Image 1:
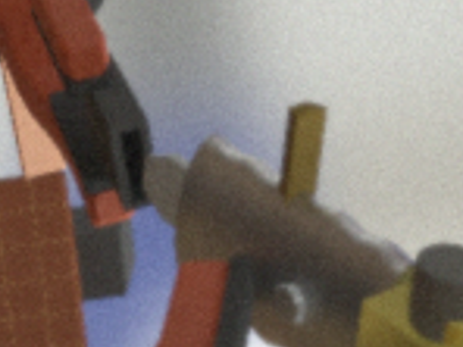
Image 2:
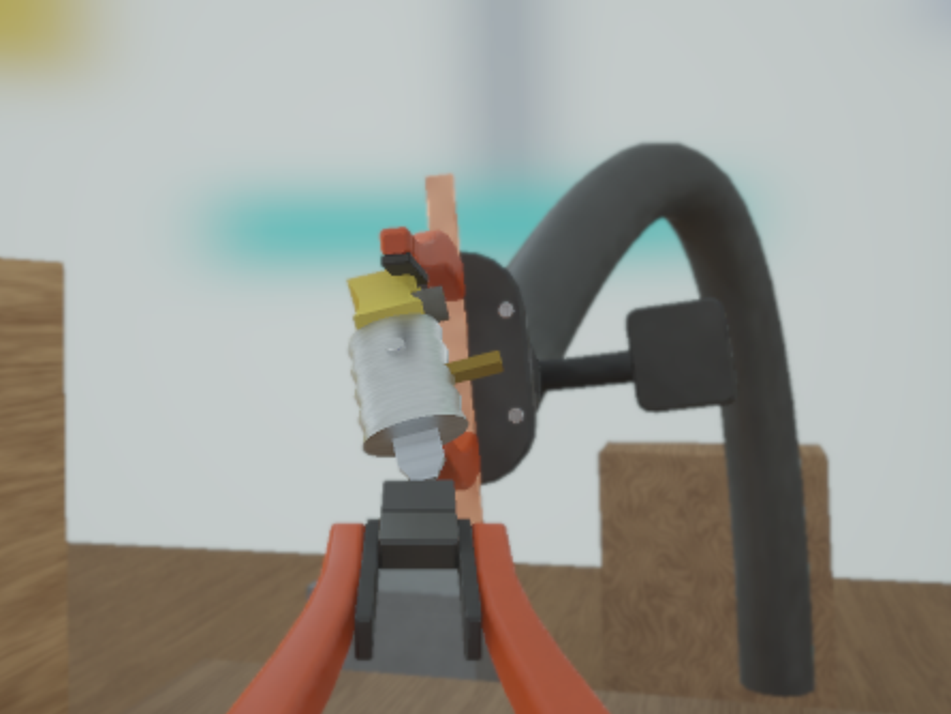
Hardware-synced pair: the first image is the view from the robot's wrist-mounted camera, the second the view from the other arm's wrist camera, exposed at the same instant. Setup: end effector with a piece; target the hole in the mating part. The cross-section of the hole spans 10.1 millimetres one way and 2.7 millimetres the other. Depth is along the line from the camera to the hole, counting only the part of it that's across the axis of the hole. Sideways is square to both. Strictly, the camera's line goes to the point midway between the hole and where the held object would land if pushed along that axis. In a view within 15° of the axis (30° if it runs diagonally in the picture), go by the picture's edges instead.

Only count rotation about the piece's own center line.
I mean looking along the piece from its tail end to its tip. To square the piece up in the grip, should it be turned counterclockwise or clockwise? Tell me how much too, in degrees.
Counterclockwise, 13°
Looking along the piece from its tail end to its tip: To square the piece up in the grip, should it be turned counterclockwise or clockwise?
Counterclockwise
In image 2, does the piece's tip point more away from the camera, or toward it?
Toward
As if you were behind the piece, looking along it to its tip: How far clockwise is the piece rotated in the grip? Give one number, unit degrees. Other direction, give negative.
13
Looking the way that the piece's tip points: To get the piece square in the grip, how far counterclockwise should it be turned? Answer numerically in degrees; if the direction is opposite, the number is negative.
13
